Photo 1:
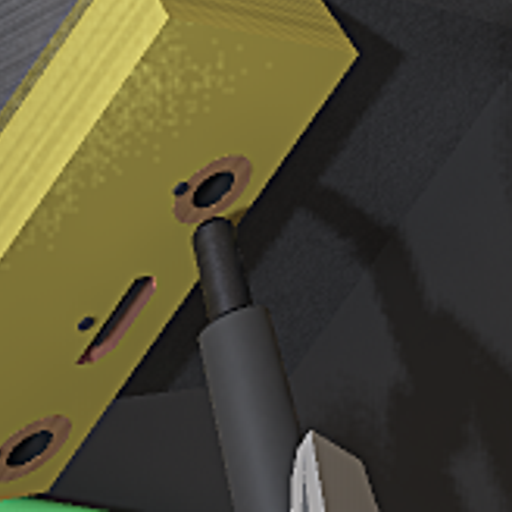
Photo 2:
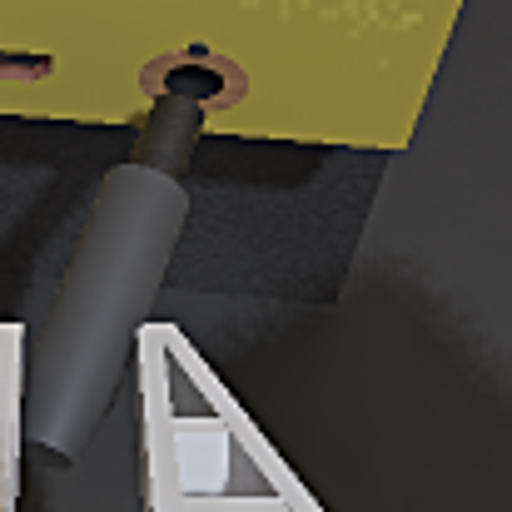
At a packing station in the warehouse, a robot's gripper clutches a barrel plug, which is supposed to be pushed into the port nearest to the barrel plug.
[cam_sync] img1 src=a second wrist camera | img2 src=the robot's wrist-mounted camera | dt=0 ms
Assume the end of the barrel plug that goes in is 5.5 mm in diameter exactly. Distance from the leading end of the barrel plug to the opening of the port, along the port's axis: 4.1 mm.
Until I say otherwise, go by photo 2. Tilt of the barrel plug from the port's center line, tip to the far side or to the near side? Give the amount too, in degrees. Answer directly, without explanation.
far side, 1 deg
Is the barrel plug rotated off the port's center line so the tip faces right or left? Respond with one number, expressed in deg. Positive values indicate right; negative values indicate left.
+14
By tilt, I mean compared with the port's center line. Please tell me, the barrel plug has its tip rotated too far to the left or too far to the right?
Too far to the right.
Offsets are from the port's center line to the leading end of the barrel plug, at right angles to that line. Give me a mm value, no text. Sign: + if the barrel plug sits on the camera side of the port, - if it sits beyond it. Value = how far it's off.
2.1
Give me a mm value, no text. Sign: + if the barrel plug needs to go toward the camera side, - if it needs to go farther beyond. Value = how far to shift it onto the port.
-2.1
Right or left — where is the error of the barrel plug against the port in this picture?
Left
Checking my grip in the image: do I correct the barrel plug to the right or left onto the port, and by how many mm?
Right, 1.0 mm
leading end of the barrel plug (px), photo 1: [210, 224]
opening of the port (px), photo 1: [213, 189]
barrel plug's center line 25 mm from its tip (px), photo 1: [270, 475]
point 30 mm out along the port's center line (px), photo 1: [330, 437]
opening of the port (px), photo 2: [193, 82]
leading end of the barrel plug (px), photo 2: [181, 103]
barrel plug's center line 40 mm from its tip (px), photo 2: [44, 449]
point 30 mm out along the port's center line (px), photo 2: [171, 344]
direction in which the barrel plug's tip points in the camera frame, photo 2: [0.34, -0.85, 0.39]
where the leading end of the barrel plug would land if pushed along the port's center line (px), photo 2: [184, 69]
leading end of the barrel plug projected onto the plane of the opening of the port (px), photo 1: [197, 195]
